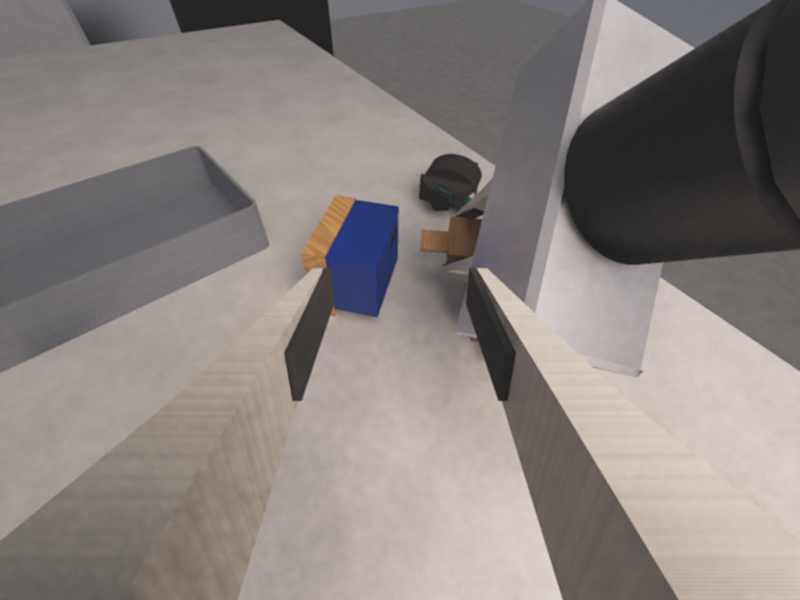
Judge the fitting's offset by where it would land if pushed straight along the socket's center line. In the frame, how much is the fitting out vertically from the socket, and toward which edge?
2 mm, toward the top edge
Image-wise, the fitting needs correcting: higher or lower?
Lower
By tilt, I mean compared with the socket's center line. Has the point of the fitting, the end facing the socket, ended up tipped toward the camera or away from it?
Toward the camera
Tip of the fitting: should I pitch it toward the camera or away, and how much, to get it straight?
Away, 5°
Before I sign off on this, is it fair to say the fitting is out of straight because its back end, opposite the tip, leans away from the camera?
Yes
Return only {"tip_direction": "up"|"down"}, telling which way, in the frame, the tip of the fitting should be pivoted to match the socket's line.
{"tip_direction": "up"}
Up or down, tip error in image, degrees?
Down 5°
